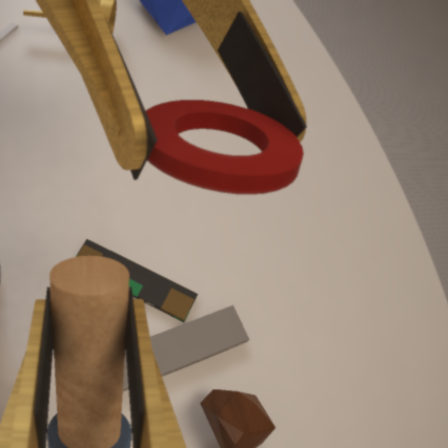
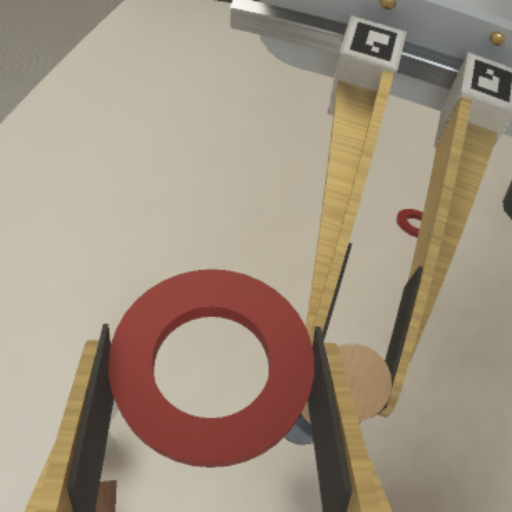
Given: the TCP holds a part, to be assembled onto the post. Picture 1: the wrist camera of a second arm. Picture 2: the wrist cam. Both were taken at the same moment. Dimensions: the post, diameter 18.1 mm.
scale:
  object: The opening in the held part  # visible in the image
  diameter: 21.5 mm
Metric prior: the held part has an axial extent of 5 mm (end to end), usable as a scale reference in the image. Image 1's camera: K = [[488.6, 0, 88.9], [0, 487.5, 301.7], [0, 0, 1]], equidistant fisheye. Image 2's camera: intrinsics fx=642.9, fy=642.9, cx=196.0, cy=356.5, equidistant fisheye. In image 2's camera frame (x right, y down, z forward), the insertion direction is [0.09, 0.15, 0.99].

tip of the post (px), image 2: [353, 382]
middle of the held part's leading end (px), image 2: [211, 369]

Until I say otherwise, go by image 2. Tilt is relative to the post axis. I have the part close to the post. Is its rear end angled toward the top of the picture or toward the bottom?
Top

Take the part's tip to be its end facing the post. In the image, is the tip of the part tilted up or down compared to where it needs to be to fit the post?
down

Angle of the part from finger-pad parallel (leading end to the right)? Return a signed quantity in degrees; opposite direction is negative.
1

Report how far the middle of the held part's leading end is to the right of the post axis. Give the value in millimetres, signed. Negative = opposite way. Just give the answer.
-31

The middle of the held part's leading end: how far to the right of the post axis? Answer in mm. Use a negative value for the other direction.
-31
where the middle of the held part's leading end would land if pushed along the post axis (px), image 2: [219, 384]
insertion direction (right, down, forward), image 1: [0.00, 0.84, 0.55]
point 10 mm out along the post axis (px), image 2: [360, 377]
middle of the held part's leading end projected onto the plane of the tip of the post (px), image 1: [206, 255]
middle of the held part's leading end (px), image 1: [218, 149]
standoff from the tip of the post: 27 mm

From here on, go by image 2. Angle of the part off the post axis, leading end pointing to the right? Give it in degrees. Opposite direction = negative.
-3

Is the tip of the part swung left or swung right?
It's swung left.
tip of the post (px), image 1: [89, 274]
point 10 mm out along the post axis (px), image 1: [89, 234]

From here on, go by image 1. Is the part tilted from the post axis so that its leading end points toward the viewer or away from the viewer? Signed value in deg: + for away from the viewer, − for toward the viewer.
13

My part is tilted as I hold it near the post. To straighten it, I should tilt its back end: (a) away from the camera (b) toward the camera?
a

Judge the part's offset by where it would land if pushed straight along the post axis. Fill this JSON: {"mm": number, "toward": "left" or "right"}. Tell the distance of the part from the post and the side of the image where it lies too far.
{"mm": 27, "toward": "right"}

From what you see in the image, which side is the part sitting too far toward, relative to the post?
The right
